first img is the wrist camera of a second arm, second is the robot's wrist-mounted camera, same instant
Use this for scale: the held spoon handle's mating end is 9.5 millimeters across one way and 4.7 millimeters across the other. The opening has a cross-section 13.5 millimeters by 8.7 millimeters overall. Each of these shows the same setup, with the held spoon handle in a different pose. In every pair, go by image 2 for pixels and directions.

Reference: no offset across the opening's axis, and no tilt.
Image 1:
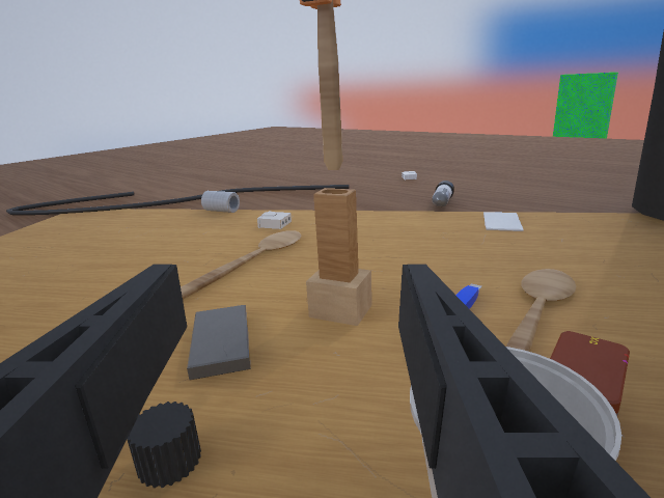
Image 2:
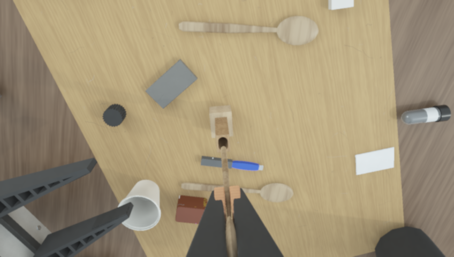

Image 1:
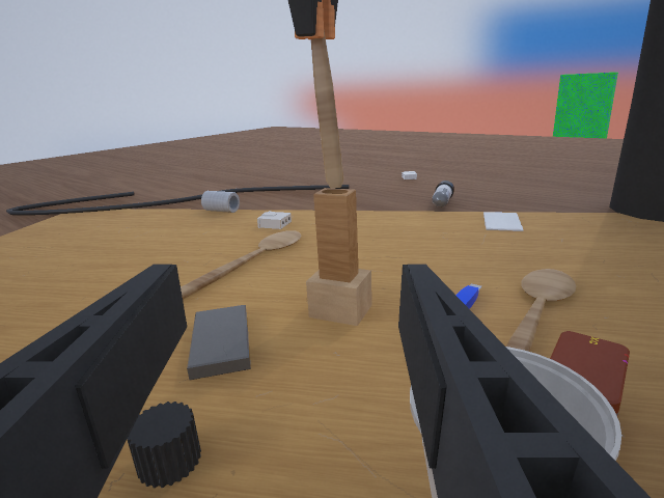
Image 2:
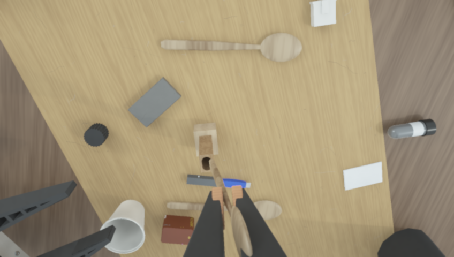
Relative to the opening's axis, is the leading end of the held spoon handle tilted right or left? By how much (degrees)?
Left, 6°
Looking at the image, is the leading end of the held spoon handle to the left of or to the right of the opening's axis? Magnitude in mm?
Right, 4 mm
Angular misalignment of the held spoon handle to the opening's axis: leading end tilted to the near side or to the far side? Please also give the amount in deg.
Far side, 8°
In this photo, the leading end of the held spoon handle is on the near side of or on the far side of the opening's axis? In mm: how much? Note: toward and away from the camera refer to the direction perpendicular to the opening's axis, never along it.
Near side, 2 mm
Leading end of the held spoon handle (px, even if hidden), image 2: (211, 162)
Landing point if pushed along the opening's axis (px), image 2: (211, 161)

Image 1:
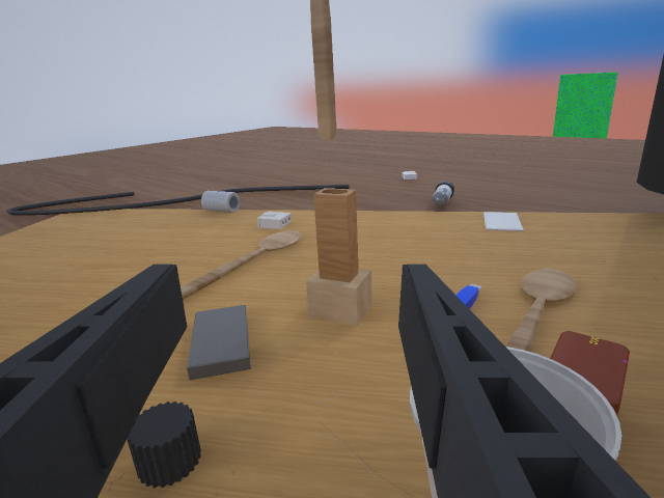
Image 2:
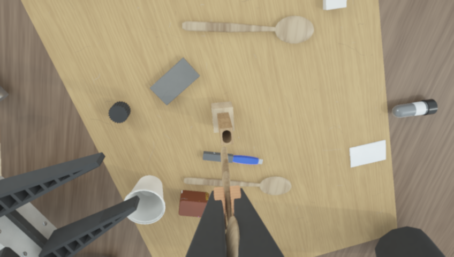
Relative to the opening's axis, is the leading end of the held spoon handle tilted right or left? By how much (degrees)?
Right, 2°
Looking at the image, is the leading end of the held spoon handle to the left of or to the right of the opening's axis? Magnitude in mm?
Left, 5 mm
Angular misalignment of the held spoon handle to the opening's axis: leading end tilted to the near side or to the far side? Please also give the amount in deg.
0°
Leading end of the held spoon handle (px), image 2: (223, 149)
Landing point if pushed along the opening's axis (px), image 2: (221, 137)

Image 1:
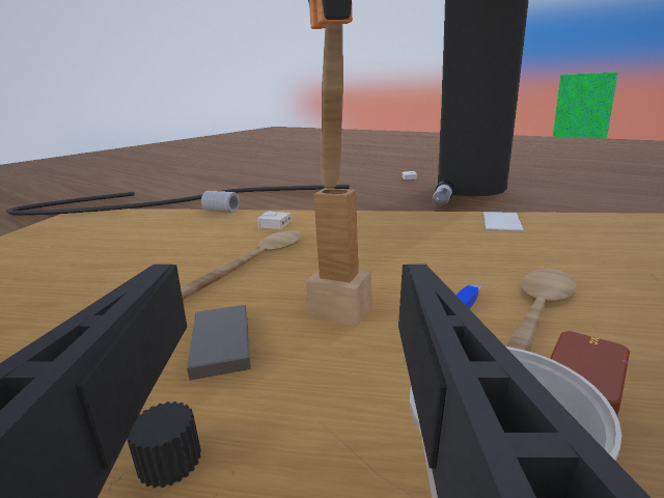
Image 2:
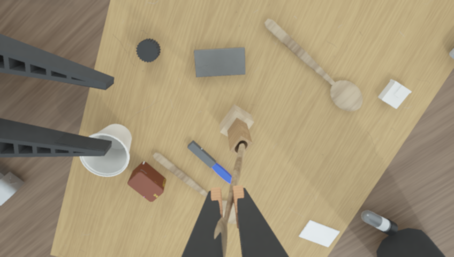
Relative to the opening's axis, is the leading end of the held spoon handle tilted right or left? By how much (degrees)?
Right, 12°
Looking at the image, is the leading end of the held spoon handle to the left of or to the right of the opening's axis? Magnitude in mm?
Right, 2 mm
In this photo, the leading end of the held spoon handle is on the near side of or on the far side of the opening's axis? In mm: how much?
Near side, 2 mm
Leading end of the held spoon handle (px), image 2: (242, 146)
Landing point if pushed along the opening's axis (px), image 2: (242, 145)

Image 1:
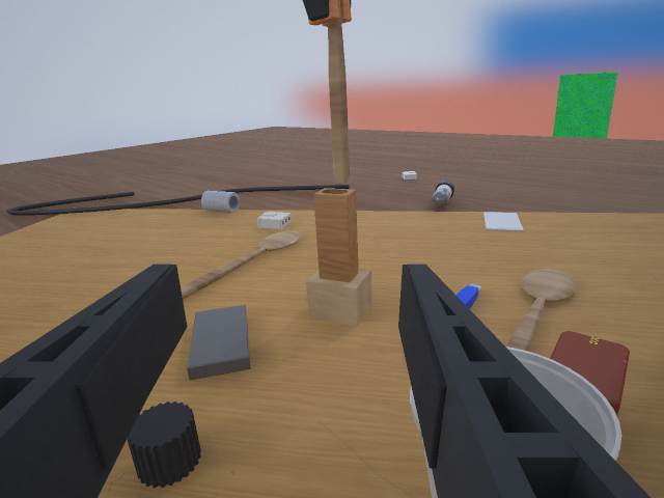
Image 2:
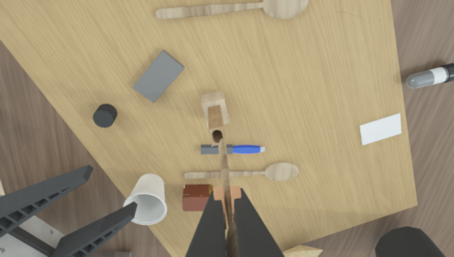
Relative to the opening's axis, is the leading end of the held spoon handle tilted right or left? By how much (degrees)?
0°
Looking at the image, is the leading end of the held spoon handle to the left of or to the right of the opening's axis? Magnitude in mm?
Right, 3 mm
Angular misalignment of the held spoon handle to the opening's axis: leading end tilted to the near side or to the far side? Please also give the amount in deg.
0°
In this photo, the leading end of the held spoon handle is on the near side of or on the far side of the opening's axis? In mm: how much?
Far side, 3 mm
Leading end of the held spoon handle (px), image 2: (221, 141)
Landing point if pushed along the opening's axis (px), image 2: (221, 138)
